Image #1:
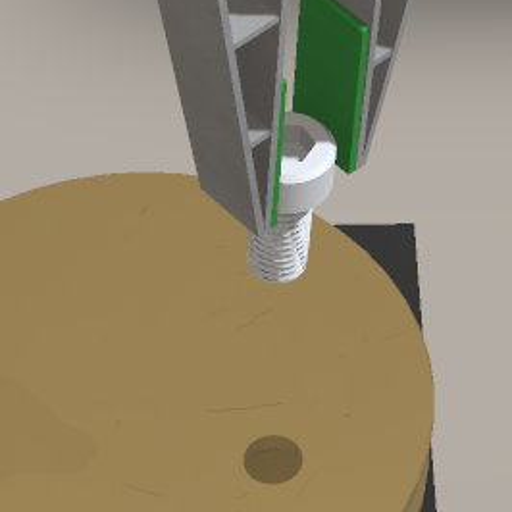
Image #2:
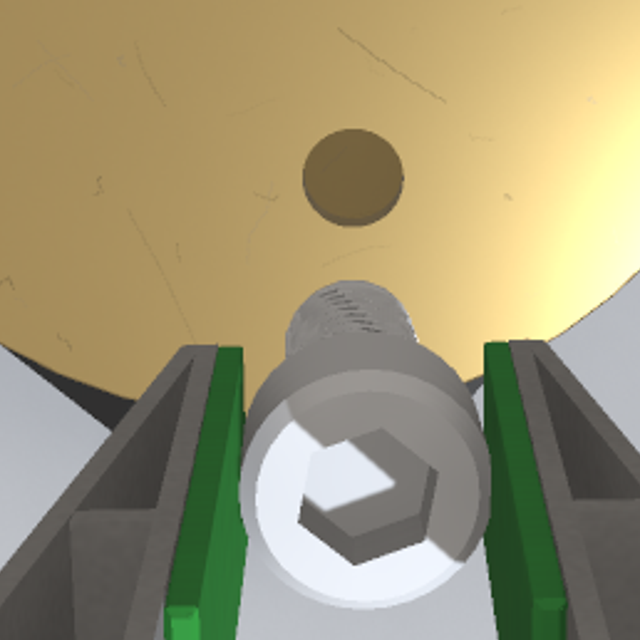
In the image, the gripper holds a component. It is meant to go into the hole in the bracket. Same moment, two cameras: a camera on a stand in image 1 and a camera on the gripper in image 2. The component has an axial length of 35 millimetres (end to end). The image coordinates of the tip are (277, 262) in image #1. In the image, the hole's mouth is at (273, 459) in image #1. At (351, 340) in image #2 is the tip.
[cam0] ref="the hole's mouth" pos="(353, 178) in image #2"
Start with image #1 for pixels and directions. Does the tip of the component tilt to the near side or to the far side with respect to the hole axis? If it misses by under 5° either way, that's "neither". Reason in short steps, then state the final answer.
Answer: If it were straight, the component would be seen about 38° from end-on
It's seen about 40° from end-on
Its tail end leans 40 - 38 = 2° to the far side, so its tip points to the near side
=> neither

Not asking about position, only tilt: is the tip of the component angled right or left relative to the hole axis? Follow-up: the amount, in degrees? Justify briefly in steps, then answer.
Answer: Tip at (277, 262)
30 mm back along its center line: (285, 161)
If it were straight, that would be at (281, 164)
The difference has a component of 4.5 px right
At about 5.31 px/mm, that's 4.5 / 5.31 = 0.8 mm
Its tail end leans asin(0.8 / 30) = 2° that way, so its tip points left
=> 2° left

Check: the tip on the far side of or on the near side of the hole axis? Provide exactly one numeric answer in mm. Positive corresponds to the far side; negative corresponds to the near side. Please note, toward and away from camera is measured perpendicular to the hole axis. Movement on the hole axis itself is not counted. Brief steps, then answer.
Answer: Image #1: tip at (277, 262), hole at (273, 459)
Image #2: tip at (351, 340), hole at (353, 178)
Let g be the gap along the axis, d the offset away from image #1's camera, and s the offset to the right in image #1
s ≈ -1.0 mm
In image #1 it looks 39.1 mm out along the axis: 0.56 g + 0.83 d = 39.1
In image #2 it looks 14.7 mm out along the axis: 0.24 g - 0.71 d + 0.67 s = 14.7
Solving: g = 67.9 mm, d = 1.3 mm
=> 1.3
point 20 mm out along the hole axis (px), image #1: (275, 406)
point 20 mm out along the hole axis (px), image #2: (352, 219)
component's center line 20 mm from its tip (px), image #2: (359, 420)
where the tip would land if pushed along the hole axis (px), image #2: (352, 167)
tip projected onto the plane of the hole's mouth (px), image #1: (268, 455)

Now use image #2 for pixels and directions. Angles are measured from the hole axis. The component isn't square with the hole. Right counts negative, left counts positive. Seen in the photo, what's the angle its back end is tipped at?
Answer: -2°

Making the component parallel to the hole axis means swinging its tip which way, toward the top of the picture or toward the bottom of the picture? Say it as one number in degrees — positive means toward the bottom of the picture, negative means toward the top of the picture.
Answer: 0

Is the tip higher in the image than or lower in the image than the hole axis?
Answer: higher

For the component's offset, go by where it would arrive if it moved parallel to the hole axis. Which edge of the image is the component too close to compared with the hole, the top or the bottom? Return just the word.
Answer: top
